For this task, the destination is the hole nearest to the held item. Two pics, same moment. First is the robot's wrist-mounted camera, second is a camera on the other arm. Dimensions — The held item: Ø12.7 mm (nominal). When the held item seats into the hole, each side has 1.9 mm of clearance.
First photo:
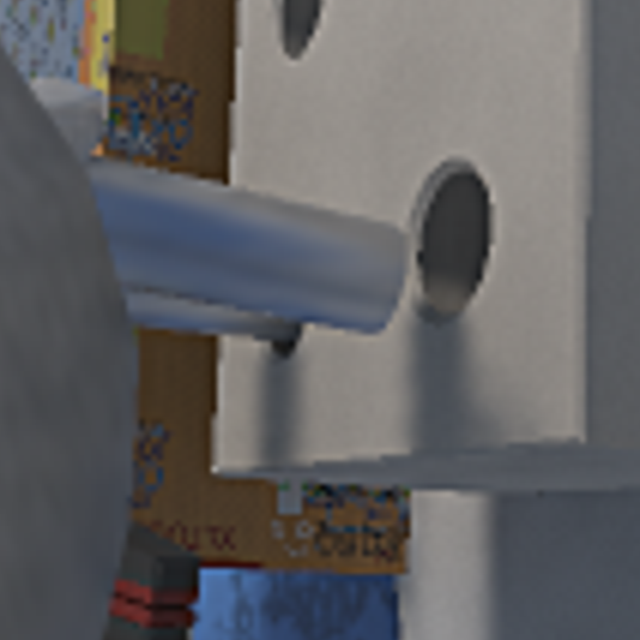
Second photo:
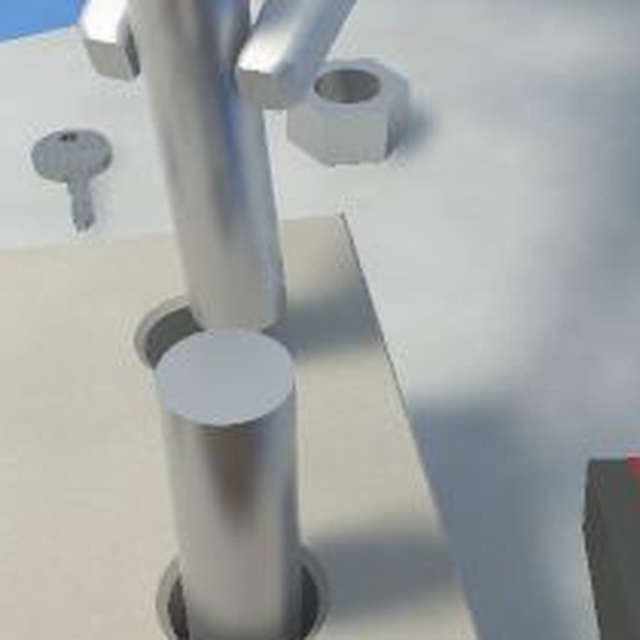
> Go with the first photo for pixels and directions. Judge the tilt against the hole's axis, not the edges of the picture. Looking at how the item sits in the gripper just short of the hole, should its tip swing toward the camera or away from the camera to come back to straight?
Its tip should swing 4° away from the camera.
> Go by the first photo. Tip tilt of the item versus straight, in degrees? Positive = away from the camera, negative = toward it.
-4°
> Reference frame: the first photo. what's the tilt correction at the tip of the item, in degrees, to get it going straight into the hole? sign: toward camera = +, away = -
-4°
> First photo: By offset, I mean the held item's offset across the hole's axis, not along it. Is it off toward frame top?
No
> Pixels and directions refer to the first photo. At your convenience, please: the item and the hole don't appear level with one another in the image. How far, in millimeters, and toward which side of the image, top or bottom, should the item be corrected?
Toward the top, 5.2 mm
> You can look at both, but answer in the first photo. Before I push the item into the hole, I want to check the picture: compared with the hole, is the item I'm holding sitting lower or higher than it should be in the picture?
lower
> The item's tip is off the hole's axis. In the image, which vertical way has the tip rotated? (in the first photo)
Down
